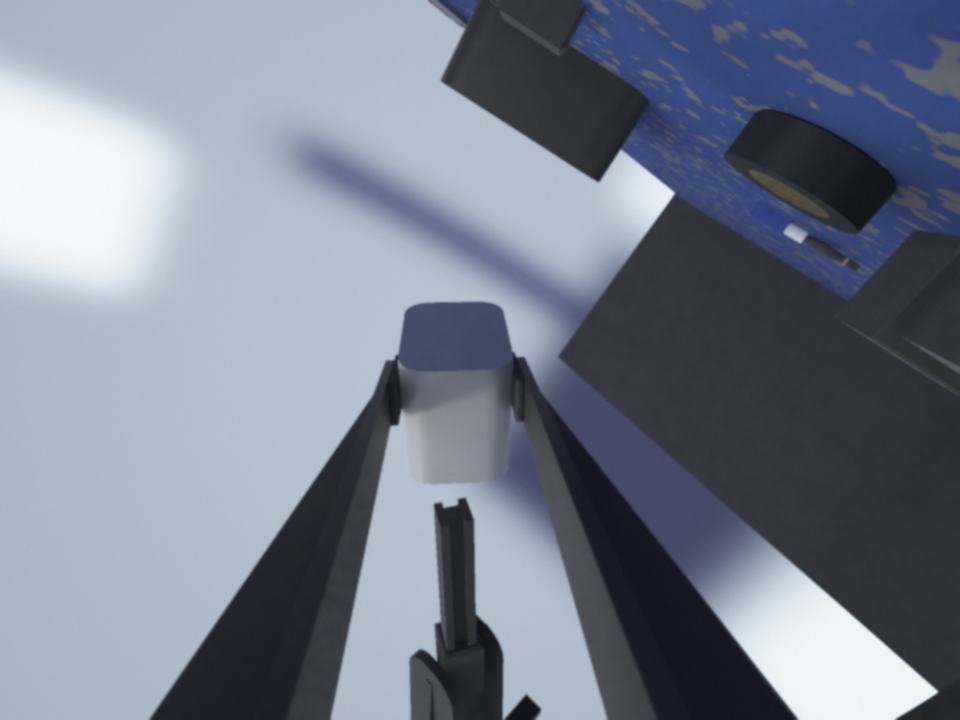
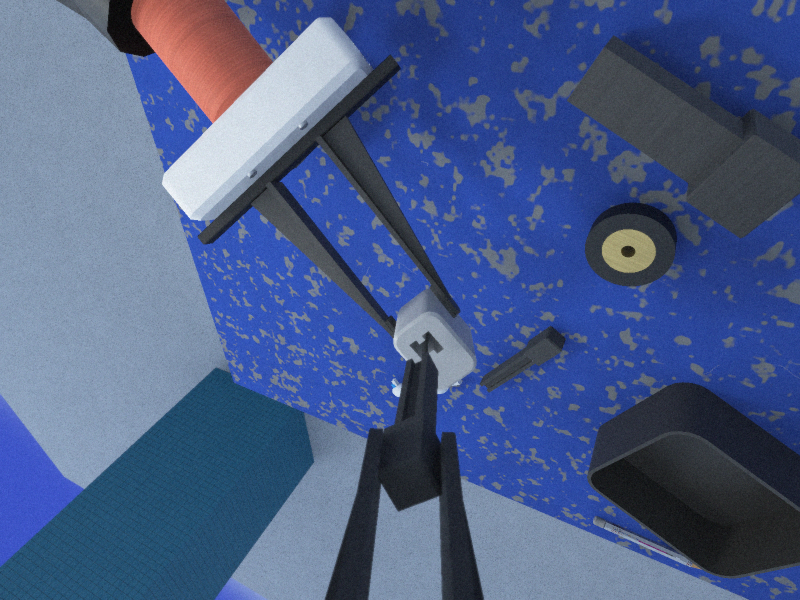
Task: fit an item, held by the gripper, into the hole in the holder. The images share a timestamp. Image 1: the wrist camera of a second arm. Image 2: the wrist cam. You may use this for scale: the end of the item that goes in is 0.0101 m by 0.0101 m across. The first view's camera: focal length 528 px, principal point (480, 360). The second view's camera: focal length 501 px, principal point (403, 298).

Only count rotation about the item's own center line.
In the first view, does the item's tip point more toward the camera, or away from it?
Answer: toward
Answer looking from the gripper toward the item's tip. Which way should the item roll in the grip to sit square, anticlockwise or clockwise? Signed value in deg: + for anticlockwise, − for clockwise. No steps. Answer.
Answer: -29
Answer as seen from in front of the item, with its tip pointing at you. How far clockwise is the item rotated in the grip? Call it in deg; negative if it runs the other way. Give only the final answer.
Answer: 29
